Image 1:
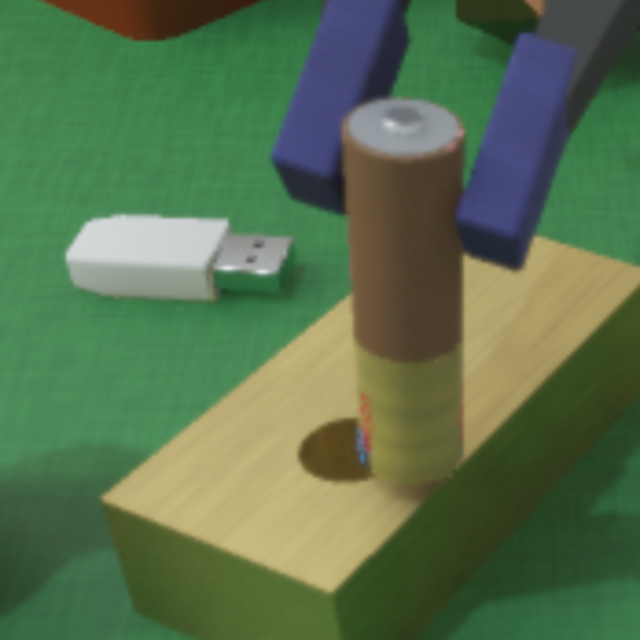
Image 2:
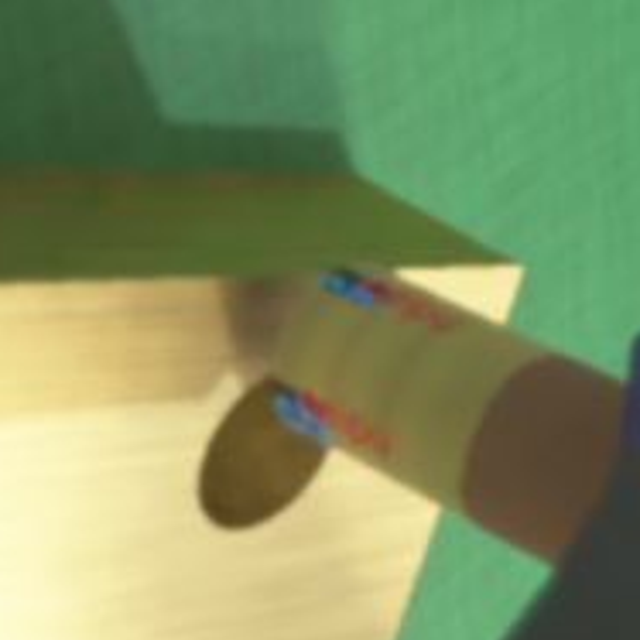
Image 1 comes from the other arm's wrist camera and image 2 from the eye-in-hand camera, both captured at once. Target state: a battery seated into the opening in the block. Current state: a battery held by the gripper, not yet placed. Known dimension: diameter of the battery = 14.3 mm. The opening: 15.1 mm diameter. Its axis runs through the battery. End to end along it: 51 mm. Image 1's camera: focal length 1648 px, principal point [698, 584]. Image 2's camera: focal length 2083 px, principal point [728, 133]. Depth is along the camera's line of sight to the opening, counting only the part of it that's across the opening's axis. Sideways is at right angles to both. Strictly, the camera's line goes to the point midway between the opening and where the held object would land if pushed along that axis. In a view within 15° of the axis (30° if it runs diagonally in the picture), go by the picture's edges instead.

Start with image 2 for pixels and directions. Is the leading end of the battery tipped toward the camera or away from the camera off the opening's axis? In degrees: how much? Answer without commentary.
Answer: 3.4° away

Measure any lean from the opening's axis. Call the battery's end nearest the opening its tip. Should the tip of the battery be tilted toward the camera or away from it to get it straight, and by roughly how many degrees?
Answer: Toward the camera, 3.4°

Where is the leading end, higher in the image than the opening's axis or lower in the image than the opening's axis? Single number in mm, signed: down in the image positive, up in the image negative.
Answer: -9.5

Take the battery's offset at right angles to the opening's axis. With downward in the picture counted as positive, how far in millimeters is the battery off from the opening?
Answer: -9.5 mm

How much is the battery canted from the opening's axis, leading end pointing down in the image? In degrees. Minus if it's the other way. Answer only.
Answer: 3.7

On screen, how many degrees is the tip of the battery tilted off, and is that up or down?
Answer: 3.7°, down

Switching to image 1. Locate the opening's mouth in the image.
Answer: [351, 449]

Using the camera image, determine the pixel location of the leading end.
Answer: [411, 452]

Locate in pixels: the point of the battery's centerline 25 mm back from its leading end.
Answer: [408, 302]

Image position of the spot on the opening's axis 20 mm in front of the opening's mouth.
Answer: [332, 331]

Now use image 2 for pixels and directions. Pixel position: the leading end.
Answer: [337, 346]

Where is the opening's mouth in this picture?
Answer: [270, 447]

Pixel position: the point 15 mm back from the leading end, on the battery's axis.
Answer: [474, 415]

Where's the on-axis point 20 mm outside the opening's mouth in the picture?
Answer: [445, 566]

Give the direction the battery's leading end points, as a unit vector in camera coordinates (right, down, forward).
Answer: [-0.79, -0.30, 0.54]

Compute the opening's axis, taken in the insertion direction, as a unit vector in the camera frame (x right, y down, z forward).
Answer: [-0.78, -0.38, 0.50]

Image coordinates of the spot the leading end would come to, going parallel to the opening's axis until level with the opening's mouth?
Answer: [308, 328]

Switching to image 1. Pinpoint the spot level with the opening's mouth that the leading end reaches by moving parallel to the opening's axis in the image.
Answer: [414, 471]

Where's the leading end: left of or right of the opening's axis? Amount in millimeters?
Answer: 8.2 mm right

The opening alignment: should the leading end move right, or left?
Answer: left

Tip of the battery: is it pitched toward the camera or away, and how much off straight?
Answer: Away, 2.1°
